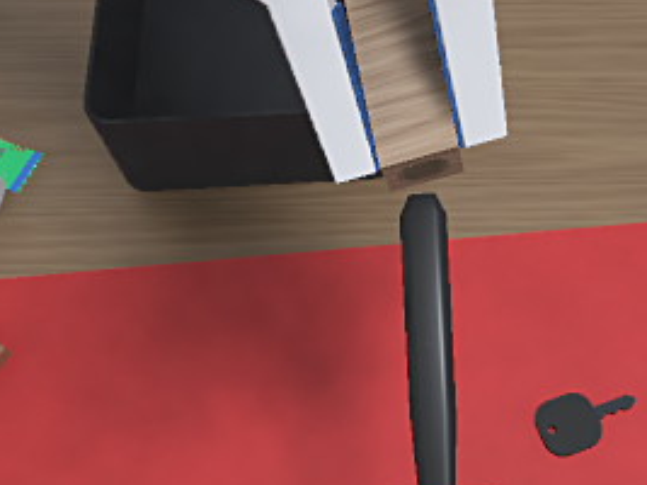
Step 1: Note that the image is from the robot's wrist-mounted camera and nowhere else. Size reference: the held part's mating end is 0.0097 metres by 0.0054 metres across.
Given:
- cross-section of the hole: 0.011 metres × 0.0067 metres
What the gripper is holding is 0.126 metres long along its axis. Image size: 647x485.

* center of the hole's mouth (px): (423, 170)
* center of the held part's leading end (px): (421, 196)
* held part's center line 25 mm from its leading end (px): (428, 321)
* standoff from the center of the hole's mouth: 5.3 mm
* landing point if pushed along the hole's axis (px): (416, 170)
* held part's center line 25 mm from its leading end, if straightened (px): (447, 316)

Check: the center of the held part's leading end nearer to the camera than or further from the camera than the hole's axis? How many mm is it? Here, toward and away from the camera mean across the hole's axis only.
0.5 mm nearer

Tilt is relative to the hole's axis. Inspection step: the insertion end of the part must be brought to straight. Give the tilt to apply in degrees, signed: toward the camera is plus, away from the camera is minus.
-3.9°

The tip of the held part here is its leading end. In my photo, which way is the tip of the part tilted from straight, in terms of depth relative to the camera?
Toward the camera

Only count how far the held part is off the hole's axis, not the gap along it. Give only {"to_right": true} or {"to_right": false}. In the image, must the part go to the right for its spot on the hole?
{"to_right": true}

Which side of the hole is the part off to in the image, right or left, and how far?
Left, 1.4 mm

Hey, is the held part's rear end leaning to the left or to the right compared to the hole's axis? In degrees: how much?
9.3 degrees left
